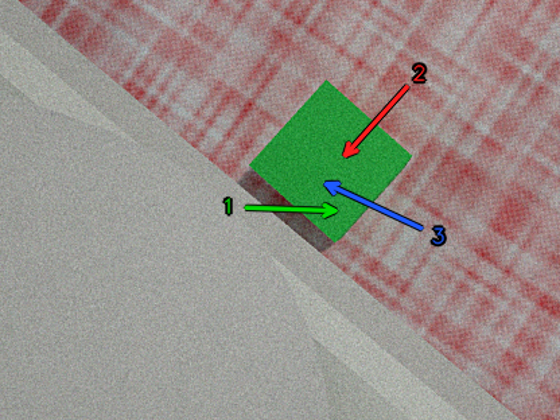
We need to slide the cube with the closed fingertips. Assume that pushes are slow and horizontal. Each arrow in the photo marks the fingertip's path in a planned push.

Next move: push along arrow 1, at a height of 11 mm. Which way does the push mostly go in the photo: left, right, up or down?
right

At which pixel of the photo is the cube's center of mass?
(334, 166)

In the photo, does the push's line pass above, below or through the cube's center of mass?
Below it

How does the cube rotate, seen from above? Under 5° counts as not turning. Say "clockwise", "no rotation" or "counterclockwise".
counterclockwise
